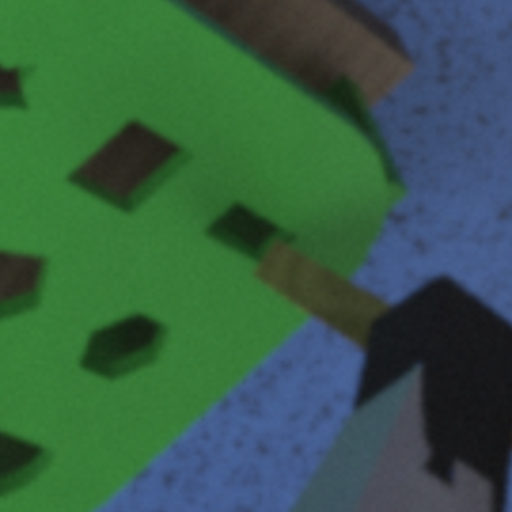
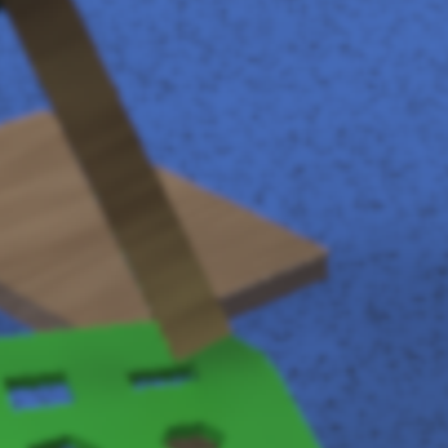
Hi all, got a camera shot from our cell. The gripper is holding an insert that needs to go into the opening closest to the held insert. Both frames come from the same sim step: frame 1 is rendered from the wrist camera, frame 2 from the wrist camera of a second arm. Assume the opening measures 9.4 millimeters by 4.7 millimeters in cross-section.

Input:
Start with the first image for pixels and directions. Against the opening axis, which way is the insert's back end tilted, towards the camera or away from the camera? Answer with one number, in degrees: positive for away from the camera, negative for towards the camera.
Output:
-32
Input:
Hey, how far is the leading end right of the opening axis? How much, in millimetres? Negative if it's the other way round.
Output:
3.0
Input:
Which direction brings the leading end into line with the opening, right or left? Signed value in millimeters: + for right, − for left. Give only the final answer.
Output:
-3.0
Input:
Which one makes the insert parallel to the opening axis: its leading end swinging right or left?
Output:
Right
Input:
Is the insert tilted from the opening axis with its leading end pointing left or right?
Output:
Left
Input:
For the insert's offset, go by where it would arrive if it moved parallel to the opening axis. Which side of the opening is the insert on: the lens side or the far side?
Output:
the far side
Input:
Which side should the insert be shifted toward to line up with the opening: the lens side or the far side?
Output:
the lens side
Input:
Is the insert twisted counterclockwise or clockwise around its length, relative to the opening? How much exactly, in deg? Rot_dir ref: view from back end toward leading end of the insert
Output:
0°
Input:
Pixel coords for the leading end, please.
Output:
[295, 279]
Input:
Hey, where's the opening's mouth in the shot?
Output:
[249, 234]
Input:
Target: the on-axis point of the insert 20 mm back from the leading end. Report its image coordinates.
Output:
[359, 318]
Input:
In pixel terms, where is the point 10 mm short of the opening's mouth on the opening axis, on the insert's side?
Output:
[272, 302]
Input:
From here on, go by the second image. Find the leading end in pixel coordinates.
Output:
[203, 346]
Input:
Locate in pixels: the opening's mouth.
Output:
[162, 375]
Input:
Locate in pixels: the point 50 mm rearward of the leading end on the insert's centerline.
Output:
[43, 15]
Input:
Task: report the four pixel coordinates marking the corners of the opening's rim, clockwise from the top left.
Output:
[127, 371], [190, 363], [198, 379], [134, 387]
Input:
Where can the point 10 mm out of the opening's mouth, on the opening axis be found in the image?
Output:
[162, 312]
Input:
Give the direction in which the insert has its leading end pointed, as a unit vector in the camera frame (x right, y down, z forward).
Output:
[0.44, 0.85, 0.27]
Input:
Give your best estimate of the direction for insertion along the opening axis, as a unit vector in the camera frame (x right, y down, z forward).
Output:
[0.00, 0.77, 0.64]
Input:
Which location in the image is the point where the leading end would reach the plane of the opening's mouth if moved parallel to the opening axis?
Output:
[202, 369]
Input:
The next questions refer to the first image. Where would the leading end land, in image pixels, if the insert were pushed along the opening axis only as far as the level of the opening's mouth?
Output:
[286, 254]
